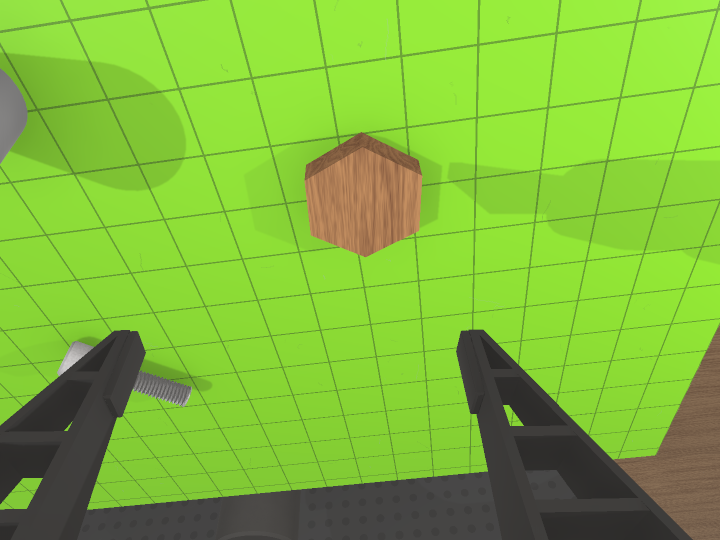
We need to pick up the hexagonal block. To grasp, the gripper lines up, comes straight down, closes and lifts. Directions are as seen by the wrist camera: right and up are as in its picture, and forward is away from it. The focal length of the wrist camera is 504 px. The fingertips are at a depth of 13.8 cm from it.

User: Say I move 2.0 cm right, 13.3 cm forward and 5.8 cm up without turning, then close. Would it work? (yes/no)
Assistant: yes

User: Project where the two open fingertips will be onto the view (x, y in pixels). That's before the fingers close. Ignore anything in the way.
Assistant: (288, 197) and (448, 199)
